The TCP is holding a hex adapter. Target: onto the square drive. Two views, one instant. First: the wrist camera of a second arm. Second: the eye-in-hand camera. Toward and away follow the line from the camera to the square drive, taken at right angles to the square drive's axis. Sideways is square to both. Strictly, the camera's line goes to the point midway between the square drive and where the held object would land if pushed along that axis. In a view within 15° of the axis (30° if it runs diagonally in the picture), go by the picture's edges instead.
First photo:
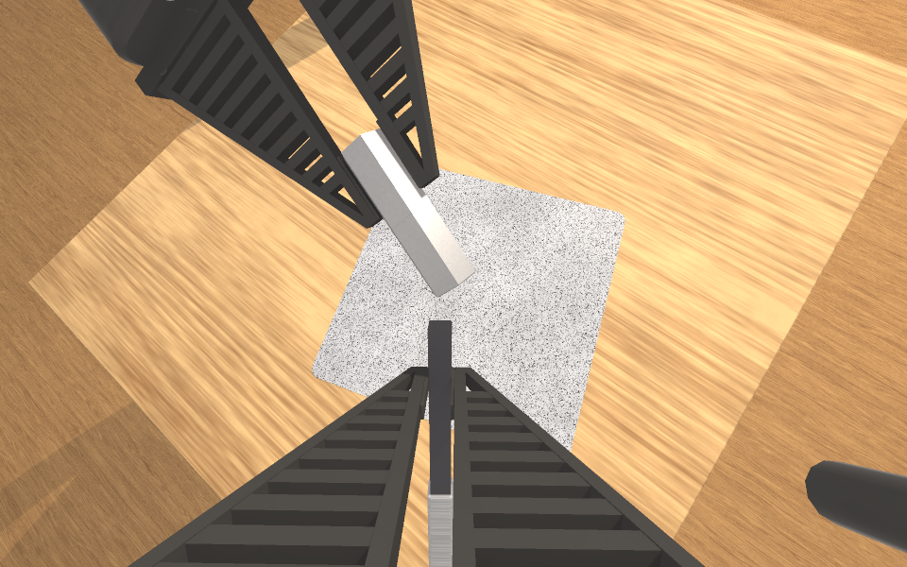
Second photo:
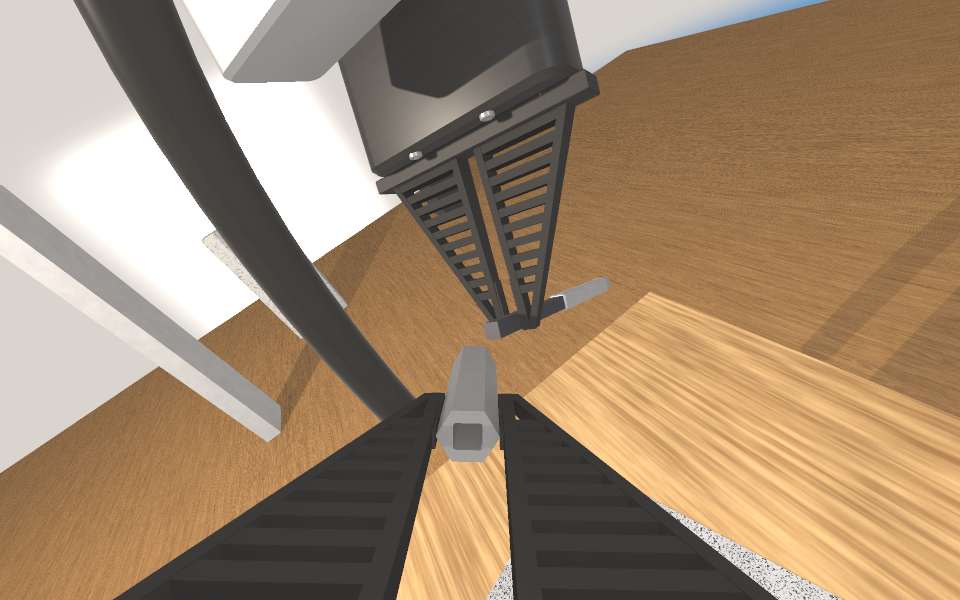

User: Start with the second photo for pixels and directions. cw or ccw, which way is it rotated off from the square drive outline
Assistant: cw
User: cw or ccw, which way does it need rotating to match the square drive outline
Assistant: ccw
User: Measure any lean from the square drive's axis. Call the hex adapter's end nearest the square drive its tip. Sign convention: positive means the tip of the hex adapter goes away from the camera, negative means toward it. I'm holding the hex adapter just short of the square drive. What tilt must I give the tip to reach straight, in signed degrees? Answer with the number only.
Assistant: -31
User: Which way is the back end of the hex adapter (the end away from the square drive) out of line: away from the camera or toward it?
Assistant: Toward it
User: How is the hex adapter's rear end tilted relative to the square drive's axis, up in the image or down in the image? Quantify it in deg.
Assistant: Down, 17°
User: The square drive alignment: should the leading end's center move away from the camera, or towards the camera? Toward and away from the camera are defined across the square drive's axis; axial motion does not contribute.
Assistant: Towards
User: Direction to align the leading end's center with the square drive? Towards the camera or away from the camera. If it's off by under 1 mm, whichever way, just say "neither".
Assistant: Towards
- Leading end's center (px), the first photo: (455,284)
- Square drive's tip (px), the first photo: (440,325)
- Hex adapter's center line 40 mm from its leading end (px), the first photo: (375,163)
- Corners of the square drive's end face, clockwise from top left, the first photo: (429,320), (451,320), (451,330), (427,330)
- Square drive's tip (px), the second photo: (492,331)
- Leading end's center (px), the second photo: (474,363)
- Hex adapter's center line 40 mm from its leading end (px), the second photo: (469,423)
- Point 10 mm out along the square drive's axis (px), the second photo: (475,338)
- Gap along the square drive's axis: 9 mm
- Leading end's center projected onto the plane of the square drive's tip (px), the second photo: (488,356)
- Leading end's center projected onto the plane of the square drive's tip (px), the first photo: (454,312)
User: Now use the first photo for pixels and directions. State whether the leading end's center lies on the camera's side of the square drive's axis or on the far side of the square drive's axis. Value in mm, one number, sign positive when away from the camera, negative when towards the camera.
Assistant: 9
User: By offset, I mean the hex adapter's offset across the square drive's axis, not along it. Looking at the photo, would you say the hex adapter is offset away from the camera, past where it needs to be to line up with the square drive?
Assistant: Yes
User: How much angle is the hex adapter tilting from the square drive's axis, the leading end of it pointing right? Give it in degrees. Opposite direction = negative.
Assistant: 33
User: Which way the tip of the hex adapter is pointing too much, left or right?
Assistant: It points too much to the right.
